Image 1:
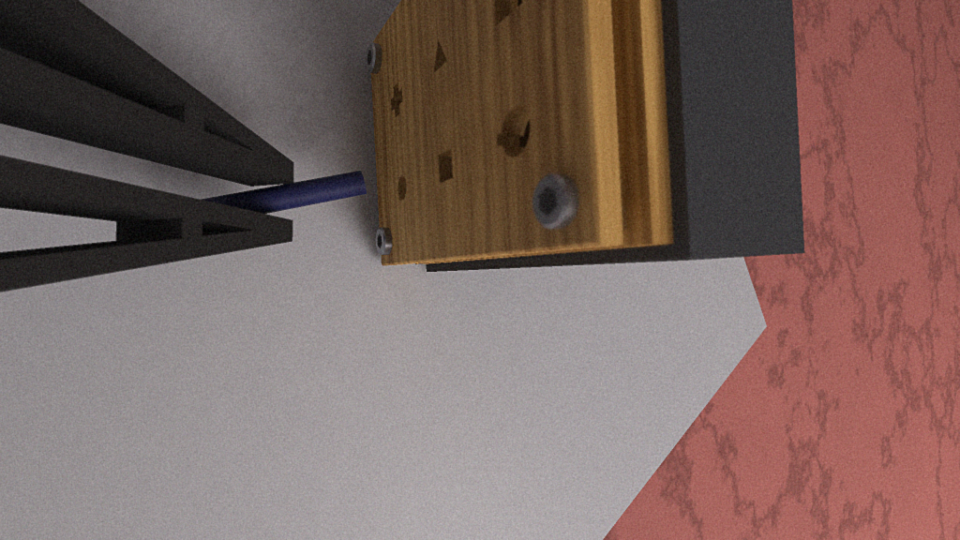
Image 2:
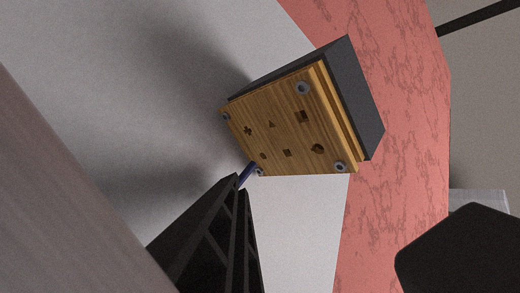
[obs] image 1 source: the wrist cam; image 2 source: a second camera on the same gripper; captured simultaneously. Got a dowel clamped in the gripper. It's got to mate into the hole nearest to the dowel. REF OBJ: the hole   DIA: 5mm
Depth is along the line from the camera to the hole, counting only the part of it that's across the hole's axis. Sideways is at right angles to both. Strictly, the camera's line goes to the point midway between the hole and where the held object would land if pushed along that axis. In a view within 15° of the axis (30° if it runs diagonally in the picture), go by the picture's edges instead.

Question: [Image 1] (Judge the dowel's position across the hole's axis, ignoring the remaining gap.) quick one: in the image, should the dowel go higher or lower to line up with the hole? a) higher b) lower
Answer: b

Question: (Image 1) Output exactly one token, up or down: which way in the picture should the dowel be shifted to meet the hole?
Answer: down

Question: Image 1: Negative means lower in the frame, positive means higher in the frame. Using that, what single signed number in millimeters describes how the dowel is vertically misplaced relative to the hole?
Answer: +0.7 mm

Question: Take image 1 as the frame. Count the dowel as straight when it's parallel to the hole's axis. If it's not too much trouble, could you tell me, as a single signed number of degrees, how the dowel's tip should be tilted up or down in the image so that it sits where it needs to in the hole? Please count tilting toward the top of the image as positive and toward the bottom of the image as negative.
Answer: -14°

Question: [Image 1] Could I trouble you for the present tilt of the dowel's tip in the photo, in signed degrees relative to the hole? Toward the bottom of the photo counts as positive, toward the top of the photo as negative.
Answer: -14°

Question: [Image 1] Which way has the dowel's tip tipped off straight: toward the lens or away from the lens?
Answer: Toward the lens, by 11°.

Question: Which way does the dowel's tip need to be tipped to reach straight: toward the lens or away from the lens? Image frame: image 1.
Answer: Away from the lens, by 11°.

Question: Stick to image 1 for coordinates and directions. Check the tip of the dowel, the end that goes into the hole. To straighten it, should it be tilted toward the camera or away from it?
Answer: Away from it
